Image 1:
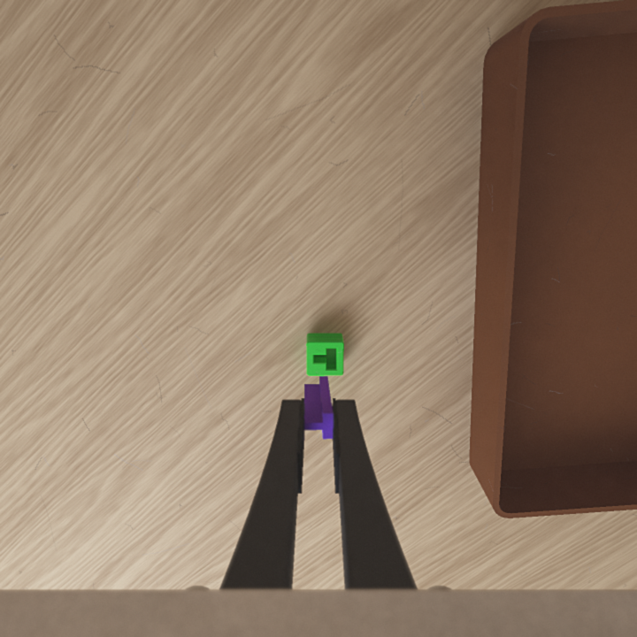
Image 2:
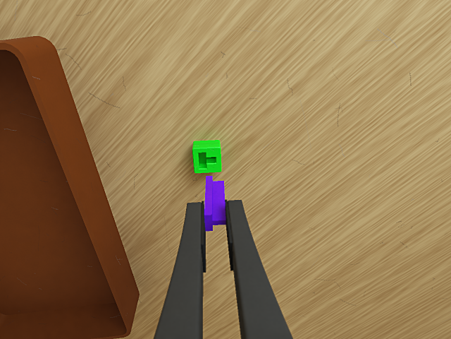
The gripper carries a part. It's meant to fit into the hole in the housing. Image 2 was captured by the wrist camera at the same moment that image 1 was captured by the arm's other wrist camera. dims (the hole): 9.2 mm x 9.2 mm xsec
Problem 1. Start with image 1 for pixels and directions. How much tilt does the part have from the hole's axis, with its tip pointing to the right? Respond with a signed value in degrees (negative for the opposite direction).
-2

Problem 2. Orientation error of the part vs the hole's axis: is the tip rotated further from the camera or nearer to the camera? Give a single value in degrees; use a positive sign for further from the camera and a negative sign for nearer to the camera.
3

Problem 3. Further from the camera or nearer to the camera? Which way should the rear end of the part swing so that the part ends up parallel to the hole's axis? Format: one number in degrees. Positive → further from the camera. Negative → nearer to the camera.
3

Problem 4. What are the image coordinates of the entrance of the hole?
[325, 359]

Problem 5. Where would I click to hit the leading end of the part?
[316, 386]

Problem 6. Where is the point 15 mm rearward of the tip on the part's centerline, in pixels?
[317, 406]

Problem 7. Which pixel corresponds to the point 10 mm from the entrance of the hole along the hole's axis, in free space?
[325, 370]

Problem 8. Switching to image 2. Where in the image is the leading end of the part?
[215, 183]

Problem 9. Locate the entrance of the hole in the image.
[207, 160]

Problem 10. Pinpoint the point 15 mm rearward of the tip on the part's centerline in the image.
[215, 203]

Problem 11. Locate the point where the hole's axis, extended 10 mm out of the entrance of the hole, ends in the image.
[207, 169]

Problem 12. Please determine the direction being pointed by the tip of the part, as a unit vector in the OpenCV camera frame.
[-0.02, -0.51, 0.86]

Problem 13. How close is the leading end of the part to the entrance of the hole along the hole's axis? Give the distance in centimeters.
2.34 cm

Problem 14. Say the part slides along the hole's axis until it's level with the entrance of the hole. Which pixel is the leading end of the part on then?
[214, 160]

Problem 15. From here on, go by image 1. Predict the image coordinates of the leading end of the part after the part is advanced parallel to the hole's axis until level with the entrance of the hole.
[315, 359]

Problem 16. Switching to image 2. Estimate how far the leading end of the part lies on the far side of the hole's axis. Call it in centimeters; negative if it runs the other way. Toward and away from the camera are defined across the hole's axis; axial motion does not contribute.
-0.01
